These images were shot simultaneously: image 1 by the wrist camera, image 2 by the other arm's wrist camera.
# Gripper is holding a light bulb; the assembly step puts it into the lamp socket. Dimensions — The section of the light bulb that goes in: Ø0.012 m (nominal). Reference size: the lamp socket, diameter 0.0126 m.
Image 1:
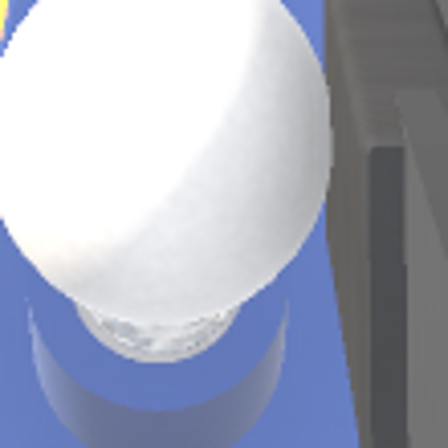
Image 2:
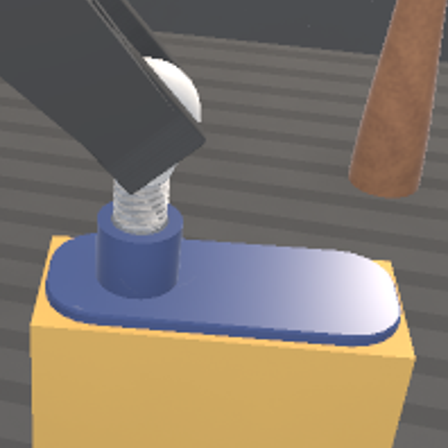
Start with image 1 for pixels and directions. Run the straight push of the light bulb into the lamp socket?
Yes. It's lined up and straight, so slide it straight in.
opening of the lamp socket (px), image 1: (157, 268)
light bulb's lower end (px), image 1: (160, 268)
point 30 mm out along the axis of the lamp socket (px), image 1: (155, 107)
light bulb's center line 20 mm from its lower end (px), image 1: (159, 165)
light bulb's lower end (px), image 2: (139, 218)
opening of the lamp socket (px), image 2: (140, 219)
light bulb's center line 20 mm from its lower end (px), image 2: (144, 137)
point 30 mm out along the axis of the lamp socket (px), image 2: (146, 93)
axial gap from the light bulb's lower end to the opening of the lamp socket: 0 mm
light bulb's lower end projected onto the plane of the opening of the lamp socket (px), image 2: (139, 219)
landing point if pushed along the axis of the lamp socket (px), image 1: (160, 269)
